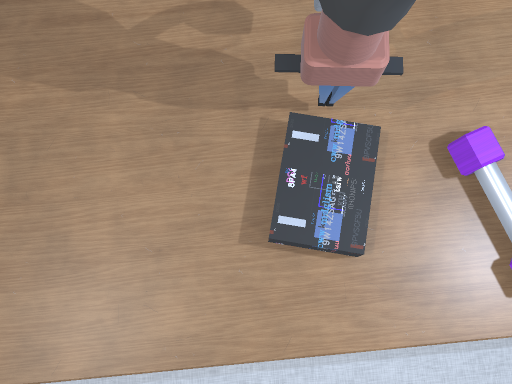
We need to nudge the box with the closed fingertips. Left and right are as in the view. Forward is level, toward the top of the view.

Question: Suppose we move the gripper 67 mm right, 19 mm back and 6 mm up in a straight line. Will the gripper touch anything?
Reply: No
